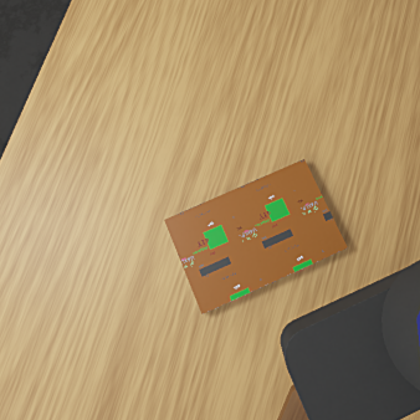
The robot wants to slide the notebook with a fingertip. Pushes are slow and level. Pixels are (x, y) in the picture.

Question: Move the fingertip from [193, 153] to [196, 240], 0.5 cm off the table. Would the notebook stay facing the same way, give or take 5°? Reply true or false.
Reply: false
